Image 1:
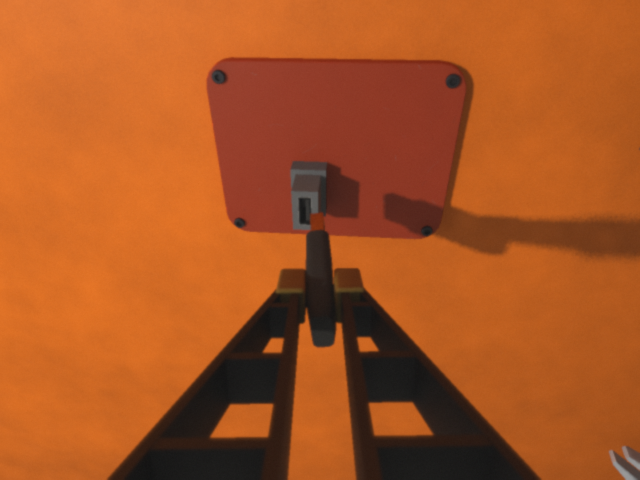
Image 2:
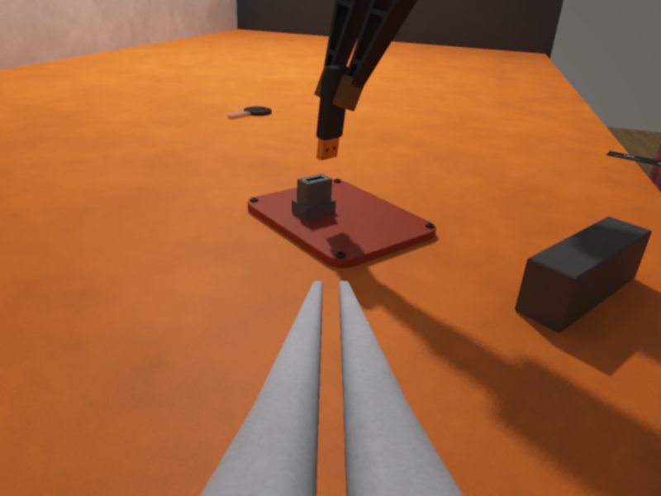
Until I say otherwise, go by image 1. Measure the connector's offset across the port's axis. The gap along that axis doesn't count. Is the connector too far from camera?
No
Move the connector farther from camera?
Yes
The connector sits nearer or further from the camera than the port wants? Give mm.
Nearer, 3.8 mm.
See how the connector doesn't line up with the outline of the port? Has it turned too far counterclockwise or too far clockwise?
counterclockwise
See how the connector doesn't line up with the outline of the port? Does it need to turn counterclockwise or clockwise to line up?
clockwise
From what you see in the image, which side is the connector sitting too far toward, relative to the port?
The right
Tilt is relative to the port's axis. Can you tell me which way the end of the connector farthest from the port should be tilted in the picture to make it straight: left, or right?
Left
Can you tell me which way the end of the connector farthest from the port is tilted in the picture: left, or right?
Right
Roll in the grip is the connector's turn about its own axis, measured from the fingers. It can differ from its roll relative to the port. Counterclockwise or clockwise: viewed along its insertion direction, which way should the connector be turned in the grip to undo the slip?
It should be turned clockwise in the grip.
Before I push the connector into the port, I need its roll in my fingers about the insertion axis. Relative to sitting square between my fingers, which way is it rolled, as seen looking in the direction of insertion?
Counterclockwise
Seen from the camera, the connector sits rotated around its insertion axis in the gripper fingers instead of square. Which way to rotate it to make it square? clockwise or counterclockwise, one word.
clockwise
